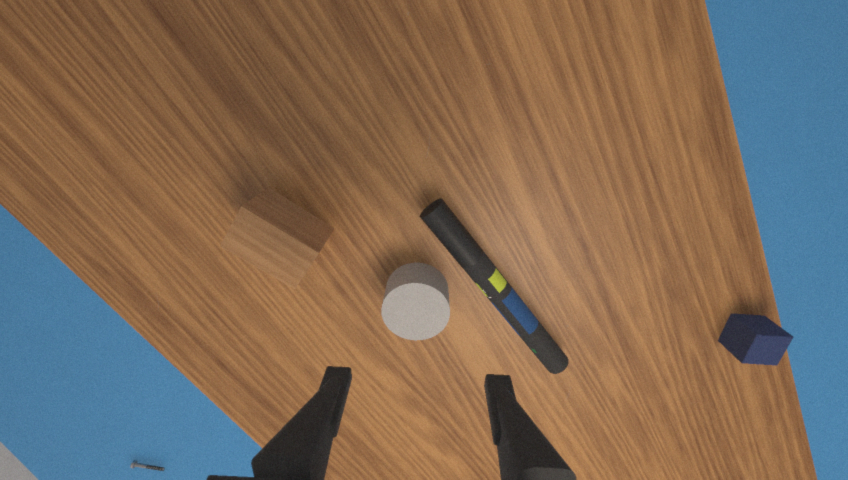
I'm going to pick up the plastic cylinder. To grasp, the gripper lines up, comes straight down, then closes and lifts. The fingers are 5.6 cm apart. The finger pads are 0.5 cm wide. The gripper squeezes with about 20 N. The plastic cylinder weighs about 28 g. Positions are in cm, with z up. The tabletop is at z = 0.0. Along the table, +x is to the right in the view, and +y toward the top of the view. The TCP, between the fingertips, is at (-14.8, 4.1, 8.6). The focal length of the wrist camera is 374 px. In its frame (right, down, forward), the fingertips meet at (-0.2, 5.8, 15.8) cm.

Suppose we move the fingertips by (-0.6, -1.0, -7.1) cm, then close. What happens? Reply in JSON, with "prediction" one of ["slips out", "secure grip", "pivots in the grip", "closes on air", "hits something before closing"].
{"prediction": "secure grip"}
